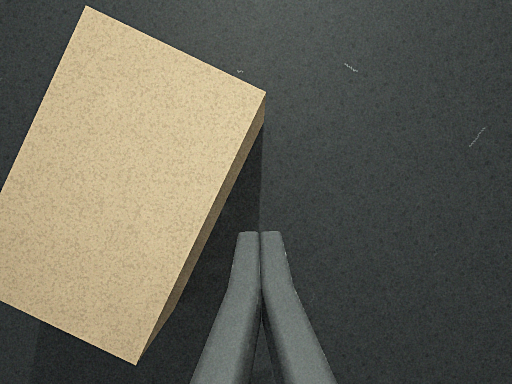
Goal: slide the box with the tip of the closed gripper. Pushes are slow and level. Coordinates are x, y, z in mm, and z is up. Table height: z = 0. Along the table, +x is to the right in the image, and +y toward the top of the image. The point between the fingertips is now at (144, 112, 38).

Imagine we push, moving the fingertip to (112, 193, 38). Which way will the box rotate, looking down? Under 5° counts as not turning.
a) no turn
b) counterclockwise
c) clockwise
b

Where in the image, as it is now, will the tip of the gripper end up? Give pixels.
(184, 66)

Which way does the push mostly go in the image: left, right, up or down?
up

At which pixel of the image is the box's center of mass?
(138, 187)
